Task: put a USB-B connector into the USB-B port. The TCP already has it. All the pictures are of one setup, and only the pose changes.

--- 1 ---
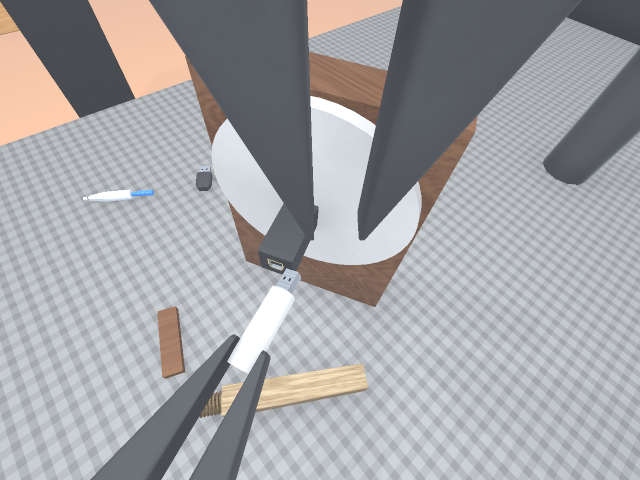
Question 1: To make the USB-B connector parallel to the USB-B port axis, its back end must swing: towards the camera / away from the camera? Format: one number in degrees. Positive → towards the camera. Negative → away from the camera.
7
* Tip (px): (294, 273)
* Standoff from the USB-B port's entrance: 2 mm

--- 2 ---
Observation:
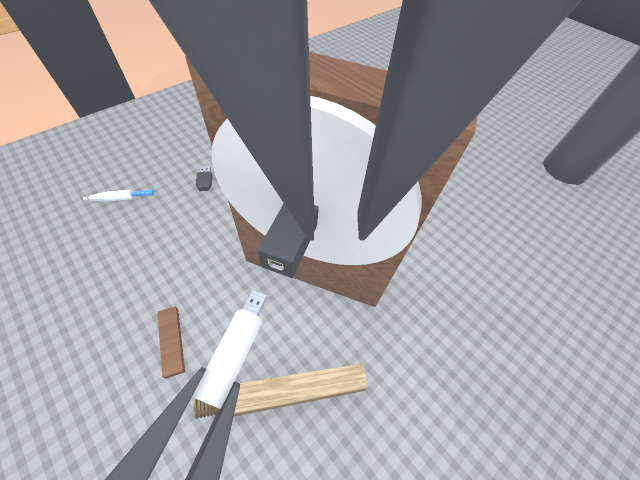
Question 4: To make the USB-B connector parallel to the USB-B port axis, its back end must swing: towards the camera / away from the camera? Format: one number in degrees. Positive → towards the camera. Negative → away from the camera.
0
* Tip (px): (260, 295)
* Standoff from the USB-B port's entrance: 19 mm
